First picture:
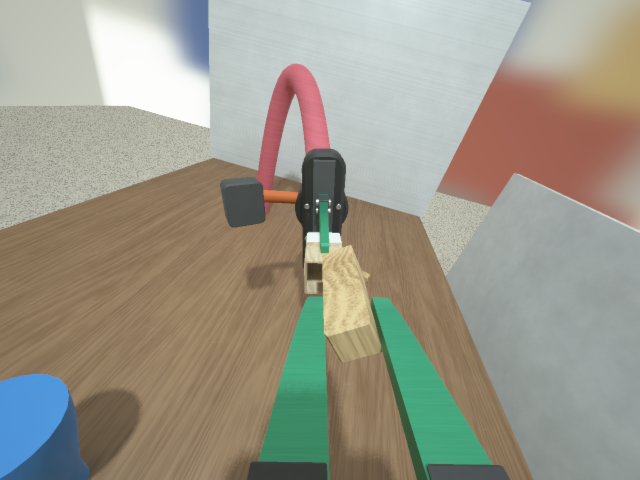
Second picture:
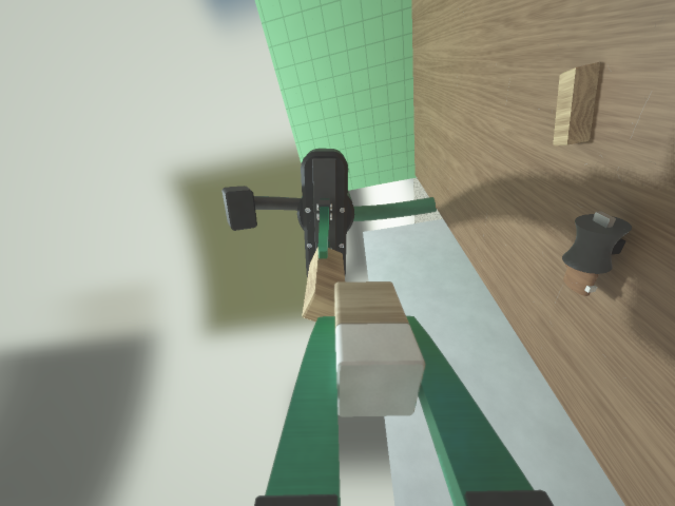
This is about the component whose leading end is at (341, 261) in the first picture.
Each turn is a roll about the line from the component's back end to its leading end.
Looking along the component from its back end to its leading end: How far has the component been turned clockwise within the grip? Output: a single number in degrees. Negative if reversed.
-24
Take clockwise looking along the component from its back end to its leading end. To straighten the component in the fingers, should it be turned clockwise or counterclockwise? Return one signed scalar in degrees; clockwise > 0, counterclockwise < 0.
24
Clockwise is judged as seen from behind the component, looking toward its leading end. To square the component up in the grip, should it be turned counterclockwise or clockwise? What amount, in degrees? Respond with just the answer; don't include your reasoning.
Clockwise, 24°
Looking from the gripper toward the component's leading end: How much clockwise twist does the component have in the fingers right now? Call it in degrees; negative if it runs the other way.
-24
